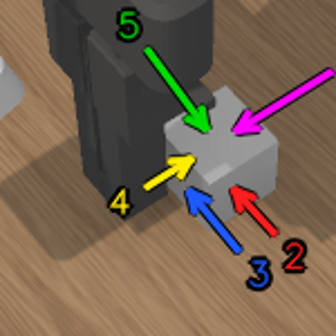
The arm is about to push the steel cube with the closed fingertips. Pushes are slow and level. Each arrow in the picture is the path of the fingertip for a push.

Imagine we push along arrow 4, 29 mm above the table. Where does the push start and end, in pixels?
From (147, 186) to (190, 159)

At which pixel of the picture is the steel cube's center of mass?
(217, 159)

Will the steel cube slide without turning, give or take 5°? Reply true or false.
true
